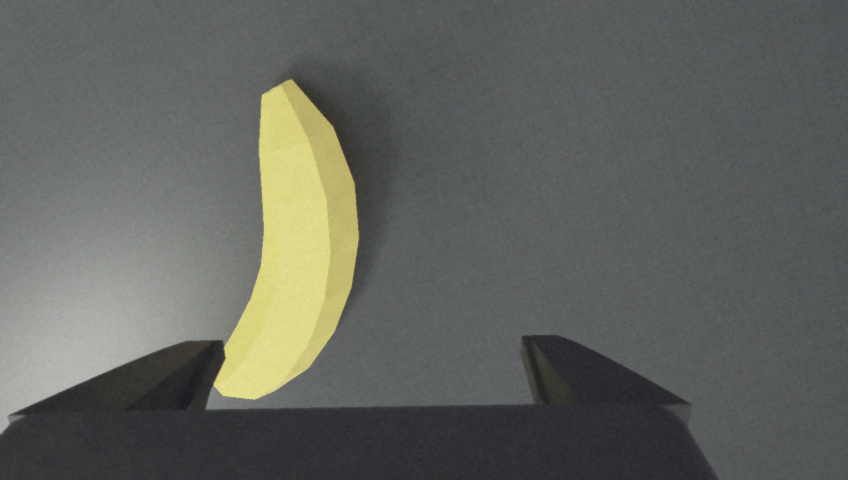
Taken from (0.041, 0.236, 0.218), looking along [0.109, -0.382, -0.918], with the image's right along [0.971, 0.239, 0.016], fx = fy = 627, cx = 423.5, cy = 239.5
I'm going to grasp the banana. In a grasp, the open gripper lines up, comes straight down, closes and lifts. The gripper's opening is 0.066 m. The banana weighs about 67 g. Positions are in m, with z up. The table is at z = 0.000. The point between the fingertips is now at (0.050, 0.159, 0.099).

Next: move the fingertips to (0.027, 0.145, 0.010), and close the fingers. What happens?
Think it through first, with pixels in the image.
Open fingertips: (222, 231) and (407, 228)
Their height above the table: 0.010 m
Way in: clear.
The fingers overlap it by 0.018 m from their tips.
Width at the pads: 0.033 m
Once gripped, the pads press on it about 5° from head-on.
Weight: about 67 g
Center of mass: (292, 271), 0.017 m horizontally from the middle of where it's gripped
The pads can hold that.
Answer: It's held firmly, and lifts cleanly.

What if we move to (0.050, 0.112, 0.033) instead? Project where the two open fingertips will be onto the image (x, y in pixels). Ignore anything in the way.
(261, 353) and (451, 350)

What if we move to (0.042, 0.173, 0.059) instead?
(241, 217) and (485, 214)
